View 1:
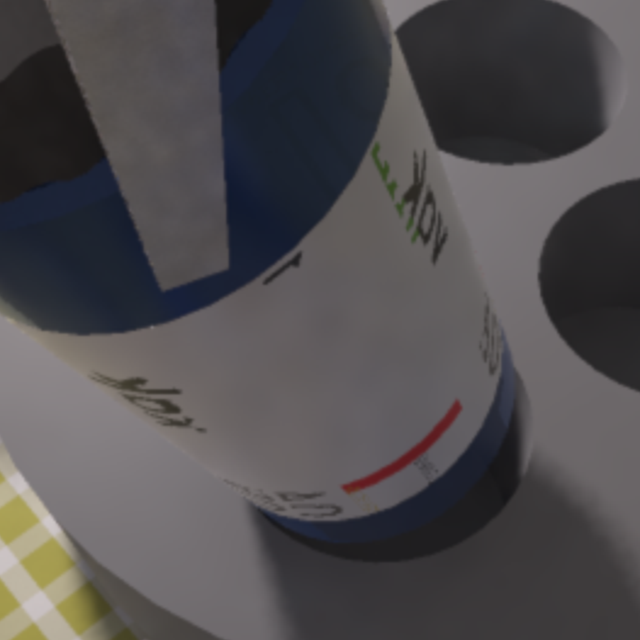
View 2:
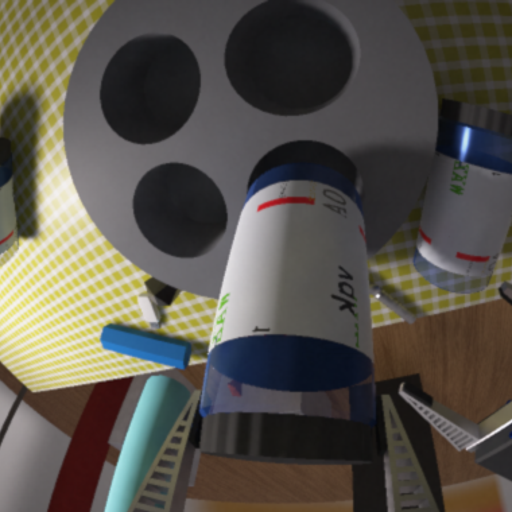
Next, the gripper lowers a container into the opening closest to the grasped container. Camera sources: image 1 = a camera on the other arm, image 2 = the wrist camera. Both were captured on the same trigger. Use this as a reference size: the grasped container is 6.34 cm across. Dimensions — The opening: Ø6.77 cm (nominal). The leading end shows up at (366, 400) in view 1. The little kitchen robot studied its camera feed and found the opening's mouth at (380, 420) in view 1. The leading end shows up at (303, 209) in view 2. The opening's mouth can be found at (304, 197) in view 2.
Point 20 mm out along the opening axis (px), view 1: (379, 370)
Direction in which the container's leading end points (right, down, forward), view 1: [0.28, 0.32, 0.91]
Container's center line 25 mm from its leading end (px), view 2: (300, 242)
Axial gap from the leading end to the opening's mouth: 11 mm
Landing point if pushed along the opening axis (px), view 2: (305, 202)
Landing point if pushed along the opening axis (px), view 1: (367, 425)

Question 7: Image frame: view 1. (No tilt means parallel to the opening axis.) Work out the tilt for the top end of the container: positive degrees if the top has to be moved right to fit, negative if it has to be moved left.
+17°

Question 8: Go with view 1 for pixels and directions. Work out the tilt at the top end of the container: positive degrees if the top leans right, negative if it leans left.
-17°

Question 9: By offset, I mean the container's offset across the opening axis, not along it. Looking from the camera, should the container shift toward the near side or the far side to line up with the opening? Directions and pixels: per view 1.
Far side

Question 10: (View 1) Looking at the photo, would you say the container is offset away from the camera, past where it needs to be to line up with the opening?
No

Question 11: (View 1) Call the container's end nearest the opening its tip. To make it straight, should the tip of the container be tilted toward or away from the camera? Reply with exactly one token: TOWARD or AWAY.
TOWARD

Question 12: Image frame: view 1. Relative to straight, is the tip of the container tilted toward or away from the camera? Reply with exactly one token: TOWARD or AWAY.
AWAY

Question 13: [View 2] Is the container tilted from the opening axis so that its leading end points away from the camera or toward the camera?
Toward

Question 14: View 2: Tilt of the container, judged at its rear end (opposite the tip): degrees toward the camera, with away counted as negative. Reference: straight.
-18°
